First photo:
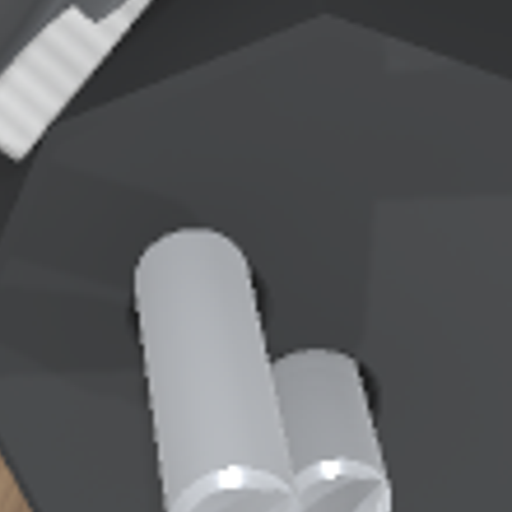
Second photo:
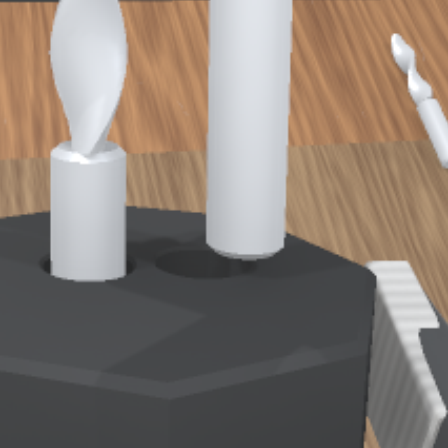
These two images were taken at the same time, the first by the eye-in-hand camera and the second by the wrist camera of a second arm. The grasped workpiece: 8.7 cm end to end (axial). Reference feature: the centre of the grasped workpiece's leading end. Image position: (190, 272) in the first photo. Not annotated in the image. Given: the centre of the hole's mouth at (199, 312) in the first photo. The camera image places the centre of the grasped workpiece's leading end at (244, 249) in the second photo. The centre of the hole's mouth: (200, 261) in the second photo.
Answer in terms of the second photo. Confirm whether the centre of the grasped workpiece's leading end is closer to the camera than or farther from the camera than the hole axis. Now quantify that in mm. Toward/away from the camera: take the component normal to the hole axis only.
Closer, 2.2 mm

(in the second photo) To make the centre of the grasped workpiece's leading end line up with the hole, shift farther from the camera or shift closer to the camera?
Farther

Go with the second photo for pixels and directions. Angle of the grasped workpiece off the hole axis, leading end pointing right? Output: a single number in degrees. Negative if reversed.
1

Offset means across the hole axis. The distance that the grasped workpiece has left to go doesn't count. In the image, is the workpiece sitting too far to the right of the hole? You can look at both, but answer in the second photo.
Yes
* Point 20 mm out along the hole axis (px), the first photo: (219, 430)
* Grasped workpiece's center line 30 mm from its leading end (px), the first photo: (224, 461)
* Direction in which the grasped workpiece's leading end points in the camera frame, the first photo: [-0.03, -0.61, 0.79]
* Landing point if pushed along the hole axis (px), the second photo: (243, 269)
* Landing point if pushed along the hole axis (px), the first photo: (187, 256)
